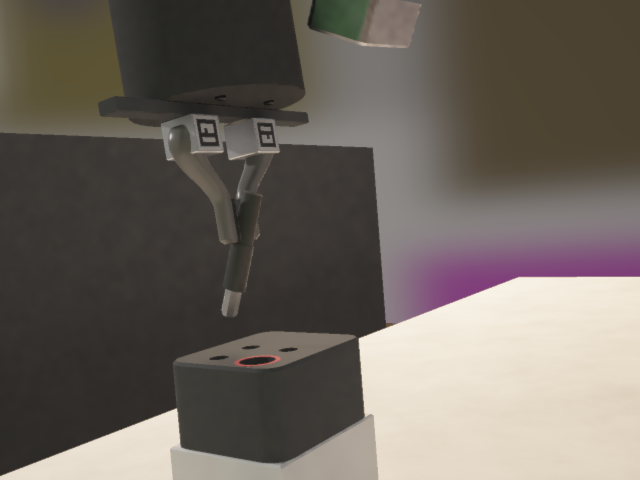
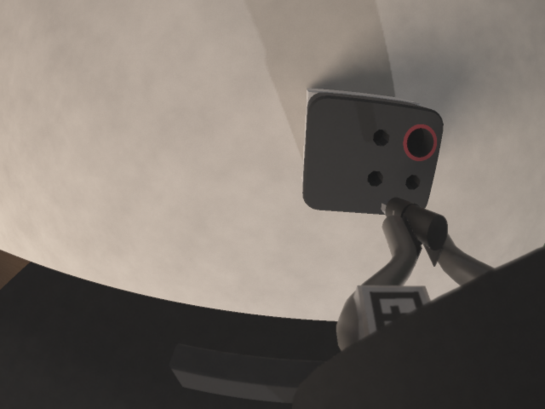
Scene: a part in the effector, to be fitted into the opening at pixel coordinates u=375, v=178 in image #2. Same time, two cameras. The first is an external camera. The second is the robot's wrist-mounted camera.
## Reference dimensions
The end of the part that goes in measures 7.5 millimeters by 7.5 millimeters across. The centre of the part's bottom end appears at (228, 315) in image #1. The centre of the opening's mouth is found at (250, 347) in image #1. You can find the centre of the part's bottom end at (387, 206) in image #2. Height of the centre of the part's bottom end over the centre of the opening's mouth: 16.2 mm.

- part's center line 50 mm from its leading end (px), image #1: (248, 213)
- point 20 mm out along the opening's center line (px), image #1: (247, 305)
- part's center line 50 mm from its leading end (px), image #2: (425, 226)
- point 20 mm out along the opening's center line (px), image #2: (384, 193)
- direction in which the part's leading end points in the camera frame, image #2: [0.14, -0.12, 0.98]
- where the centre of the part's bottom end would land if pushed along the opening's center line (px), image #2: (380, 193)
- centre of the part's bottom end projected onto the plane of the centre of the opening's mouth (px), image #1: (231, 348)
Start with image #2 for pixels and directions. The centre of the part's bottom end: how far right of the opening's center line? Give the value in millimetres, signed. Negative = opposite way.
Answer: 4.1
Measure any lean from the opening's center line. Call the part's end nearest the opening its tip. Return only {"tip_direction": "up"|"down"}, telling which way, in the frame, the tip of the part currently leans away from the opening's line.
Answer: {"tip_direction": "down"}
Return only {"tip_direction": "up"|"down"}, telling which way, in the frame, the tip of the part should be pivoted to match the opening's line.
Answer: {"tip_direction": "up"}
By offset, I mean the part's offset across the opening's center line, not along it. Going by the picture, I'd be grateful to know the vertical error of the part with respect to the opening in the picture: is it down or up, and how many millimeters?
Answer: Down, 8.4 mm
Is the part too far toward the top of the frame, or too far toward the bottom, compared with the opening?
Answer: Too far toward the bottom
